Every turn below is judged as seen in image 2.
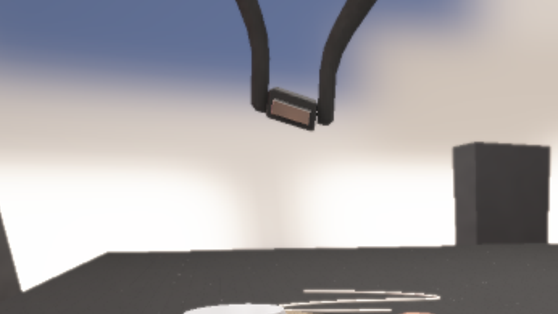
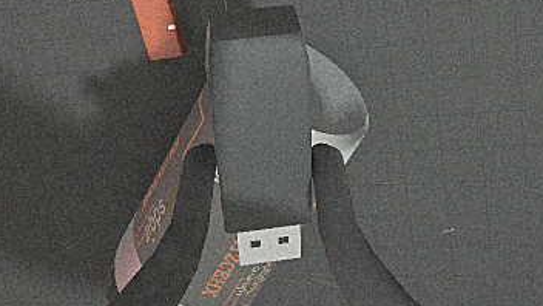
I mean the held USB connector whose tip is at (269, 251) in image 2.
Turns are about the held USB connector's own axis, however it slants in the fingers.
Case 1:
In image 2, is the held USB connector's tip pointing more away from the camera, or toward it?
away
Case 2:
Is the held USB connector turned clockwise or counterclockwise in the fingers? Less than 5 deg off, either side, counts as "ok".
counterclockwise
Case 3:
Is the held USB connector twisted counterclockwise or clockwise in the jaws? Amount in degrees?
counterclockwise, 6 deg
